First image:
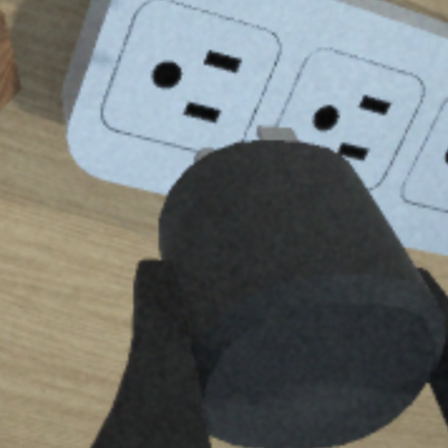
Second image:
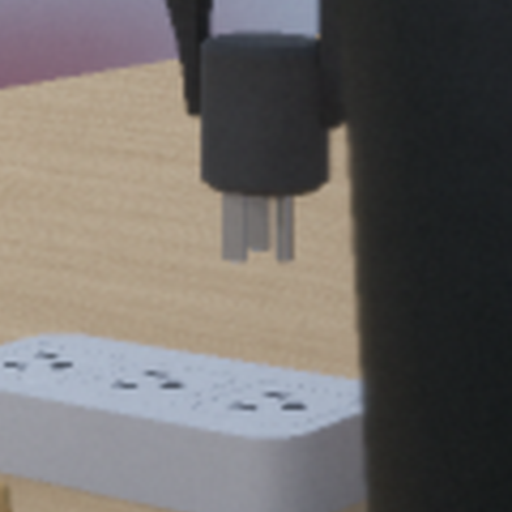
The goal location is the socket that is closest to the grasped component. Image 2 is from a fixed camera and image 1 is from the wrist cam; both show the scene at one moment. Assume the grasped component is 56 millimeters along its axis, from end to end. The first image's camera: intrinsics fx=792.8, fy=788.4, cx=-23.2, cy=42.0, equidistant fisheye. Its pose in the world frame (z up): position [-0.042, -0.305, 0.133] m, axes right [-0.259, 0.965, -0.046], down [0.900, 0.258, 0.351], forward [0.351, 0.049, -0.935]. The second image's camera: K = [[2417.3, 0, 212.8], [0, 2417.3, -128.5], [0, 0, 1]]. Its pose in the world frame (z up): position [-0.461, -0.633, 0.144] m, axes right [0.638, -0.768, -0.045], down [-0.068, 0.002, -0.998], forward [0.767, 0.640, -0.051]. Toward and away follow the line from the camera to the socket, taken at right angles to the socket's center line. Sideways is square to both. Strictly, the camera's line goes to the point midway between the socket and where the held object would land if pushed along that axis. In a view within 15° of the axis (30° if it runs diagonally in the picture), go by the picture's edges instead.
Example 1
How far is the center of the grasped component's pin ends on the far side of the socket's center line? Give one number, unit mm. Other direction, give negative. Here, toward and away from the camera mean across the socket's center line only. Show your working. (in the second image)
The second image: leading end at (264, 258), socket at (275, 403)
The first image: leading end at (238, 159), socket at (191, 81)
Let g be the gap along the axis, d the offset away from the second image's camera, and s the offset to the right in the second image
s ≈ -1.2 mm
In the second image it looks 36.1 mm out along the axis: 0.96 g + 0.27 d = 36.1
In the first image it looks 16.2 mm out along the axis: 0.45 g + 0.89 d - 0.1 s = 16.2
Solving: g = 37.9 mm, d = -1.1 mm
Answer: -1.1
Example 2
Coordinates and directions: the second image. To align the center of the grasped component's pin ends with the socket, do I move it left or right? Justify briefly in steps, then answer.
Leading end at (264, 258), socket at (275, 403)
Gap along the axis ≈ 37.7 mm
Pushed straight in, it lands at (271, 404)
Its miss has a component of 4.9 px left
Scale that way ≈ 3.92 px/mm
Offset = 4.9 / 3.92 = 1.3 mm
Answer: Right
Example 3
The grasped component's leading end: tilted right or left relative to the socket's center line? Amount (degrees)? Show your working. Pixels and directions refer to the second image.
Leading end at (264, 258)
50 mm back along its center line: (264, 63)
If it were straight, that would be at (255, 62)
The difference has a component of 8.8 px right
At about 3.96 px/mm, that's 8.8 / 3.96 = 2.2 mm
Its rear end leans asin(2.2 / 50) = 3° that way, so its leading end points left
Answer: Left, 3°
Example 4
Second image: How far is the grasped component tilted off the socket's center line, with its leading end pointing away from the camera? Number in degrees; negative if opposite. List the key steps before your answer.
If it were straight, the grasped component would be seen about 78° from end-on
It's seen about 76° from end-on
Its rear end leans 78 - 76 = 2° toward the camera, so its leading end points away from the camera
Answer: 2
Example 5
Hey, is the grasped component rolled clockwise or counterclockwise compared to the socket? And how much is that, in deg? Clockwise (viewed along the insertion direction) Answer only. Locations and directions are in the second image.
Counterclockwise, 12°
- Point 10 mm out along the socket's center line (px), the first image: (201, 100)
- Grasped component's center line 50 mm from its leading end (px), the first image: (311, 350)
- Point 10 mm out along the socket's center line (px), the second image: (274, 365)
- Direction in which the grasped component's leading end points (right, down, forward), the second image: [0.00, 1.00, 0.08]
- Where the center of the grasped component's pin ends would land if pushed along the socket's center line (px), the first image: (195, 76)
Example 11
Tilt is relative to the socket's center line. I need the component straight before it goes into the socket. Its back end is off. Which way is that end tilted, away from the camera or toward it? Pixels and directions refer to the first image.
Toward the camera.
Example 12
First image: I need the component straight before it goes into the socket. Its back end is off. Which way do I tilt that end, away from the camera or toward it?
Away from the camera.
